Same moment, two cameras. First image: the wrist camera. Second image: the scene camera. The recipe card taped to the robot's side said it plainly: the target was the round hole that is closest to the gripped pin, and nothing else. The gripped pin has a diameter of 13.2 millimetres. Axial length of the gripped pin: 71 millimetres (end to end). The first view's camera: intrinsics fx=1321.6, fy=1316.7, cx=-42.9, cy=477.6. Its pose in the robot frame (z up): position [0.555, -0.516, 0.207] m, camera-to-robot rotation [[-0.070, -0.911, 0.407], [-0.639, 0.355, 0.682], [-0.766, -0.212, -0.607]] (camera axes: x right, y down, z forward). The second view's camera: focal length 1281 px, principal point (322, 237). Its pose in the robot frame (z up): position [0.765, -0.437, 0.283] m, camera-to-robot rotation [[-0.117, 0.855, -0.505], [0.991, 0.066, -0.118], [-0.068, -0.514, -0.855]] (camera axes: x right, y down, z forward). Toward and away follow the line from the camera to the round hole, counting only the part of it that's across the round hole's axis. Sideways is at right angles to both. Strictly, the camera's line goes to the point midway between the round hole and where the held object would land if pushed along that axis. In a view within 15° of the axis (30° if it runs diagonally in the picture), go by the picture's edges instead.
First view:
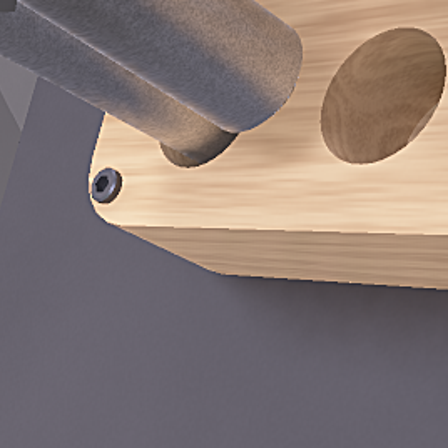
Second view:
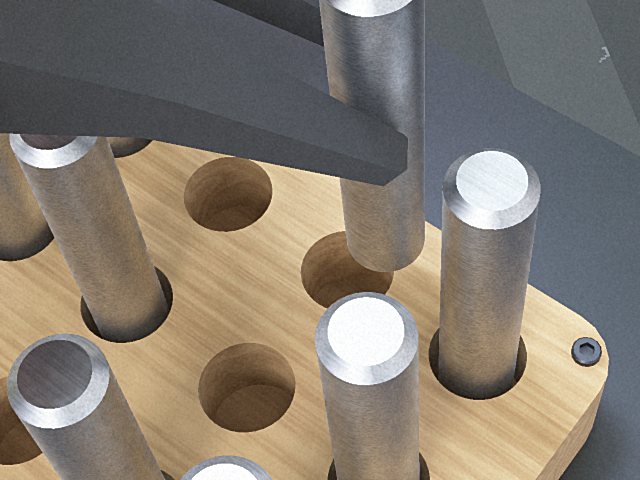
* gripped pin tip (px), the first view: (264, 84)
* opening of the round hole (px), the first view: (380, 95)
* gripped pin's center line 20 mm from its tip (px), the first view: (145, 4)
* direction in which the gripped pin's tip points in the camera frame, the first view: [0.77, 0.25, 0.59]
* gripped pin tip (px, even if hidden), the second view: (385, 242)
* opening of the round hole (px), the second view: (347, 270)
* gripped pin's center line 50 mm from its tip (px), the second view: (375, 66)
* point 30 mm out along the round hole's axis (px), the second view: (337, 176)
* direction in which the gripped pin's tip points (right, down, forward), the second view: [0.07, 0.47, 0.88]
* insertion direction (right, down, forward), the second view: [0.07, 0.51, 0.85]
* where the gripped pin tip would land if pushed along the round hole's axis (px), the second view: (387, 277)
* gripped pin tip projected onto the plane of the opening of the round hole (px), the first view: (327, 124)
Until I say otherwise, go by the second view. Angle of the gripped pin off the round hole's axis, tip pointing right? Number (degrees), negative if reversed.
0
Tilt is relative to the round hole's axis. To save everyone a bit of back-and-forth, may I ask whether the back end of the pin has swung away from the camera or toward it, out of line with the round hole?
Toward
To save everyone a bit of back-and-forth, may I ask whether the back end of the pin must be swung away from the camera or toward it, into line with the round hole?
Away
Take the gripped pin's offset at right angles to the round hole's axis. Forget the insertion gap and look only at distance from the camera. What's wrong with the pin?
Too close to the camera.
